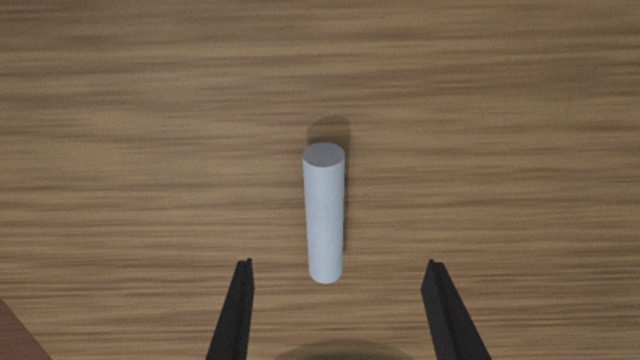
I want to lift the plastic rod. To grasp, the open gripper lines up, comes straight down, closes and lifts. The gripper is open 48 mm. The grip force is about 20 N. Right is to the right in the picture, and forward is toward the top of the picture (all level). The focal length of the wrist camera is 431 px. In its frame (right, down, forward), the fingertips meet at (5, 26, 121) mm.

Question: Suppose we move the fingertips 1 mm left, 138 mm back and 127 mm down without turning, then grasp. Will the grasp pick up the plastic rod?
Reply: Yes

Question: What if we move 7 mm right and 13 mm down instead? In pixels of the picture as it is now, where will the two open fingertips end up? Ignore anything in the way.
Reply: (281, 237) and (439, 238)

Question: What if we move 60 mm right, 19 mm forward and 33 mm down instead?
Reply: (451, 145) and (602, 148)

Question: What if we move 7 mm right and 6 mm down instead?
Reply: (279, 255) and (443, 256)

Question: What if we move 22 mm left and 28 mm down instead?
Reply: (195, 204) and (341, 206)
